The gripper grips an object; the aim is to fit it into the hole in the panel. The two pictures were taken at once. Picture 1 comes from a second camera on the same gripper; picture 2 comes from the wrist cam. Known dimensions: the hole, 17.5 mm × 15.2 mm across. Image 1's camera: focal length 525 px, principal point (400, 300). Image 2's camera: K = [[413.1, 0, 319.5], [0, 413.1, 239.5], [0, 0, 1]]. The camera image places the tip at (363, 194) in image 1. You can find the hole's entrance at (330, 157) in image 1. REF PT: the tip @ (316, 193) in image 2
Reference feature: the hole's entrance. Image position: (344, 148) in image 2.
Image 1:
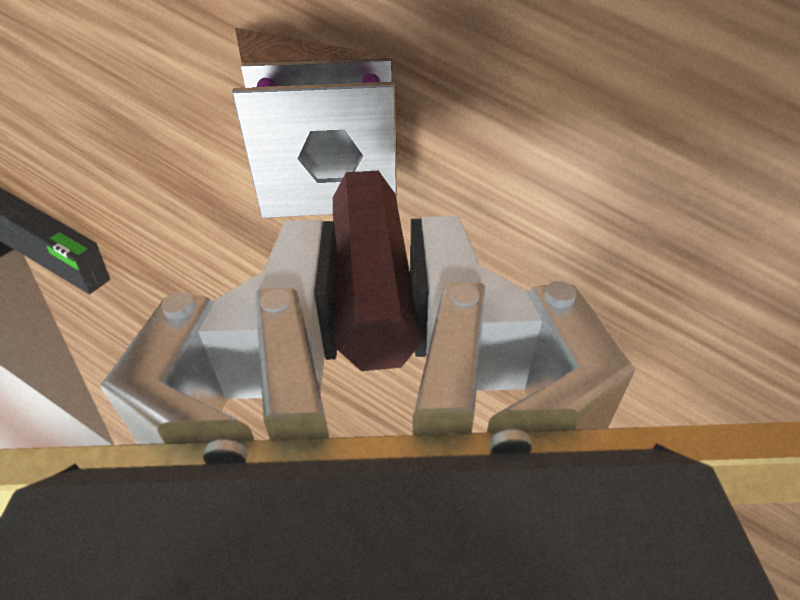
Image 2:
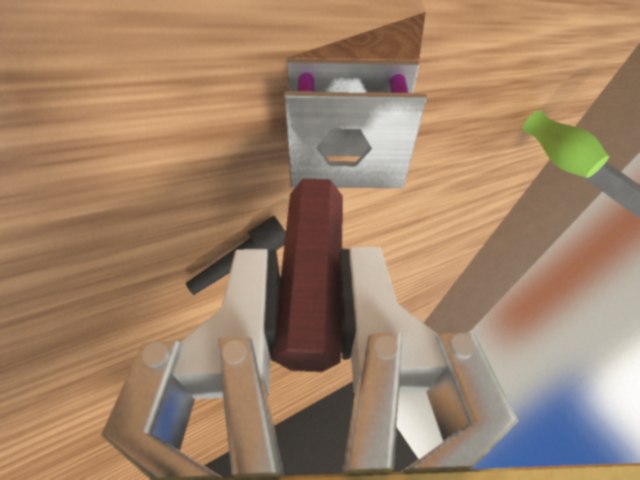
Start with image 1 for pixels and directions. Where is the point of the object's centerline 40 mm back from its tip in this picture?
(376, 312)
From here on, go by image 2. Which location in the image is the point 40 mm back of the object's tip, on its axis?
(308, 325)
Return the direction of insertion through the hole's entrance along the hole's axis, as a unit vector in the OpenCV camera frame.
[0.01, -0.81, 0.58]
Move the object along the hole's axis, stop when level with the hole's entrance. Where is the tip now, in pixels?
(317, 148)
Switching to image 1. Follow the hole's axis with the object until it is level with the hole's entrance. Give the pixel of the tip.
(362, 155)
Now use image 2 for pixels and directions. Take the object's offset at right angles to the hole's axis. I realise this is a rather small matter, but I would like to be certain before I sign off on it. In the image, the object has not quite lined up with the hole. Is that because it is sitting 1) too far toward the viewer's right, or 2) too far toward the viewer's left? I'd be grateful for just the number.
2
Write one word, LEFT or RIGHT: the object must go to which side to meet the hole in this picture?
RIGHT
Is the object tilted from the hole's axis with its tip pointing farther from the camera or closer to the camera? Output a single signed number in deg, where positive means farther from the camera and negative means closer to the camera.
0
